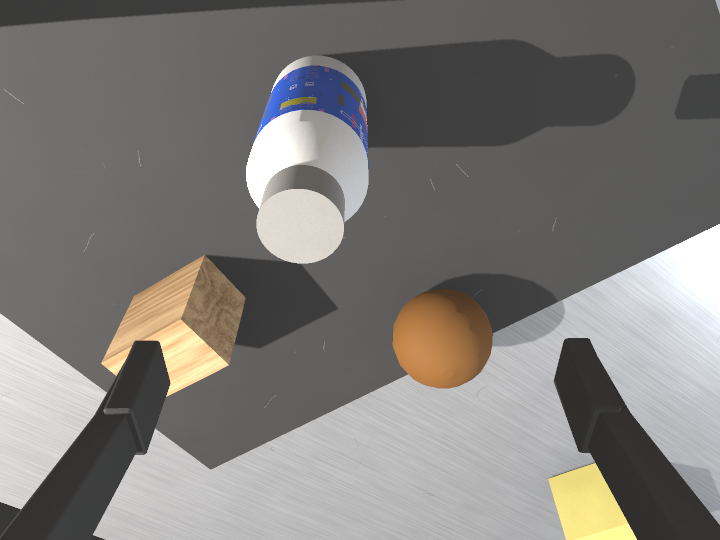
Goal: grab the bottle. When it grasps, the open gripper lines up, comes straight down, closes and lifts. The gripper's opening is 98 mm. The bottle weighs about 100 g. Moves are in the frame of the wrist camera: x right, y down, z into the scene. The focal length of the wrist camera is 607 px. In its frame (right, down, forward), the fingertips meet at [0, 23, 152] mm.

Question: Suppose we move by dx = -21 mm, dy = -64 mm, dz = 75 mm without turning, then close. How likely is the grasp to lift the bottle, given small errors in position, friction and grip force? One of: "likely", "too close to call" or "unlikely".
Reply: likely
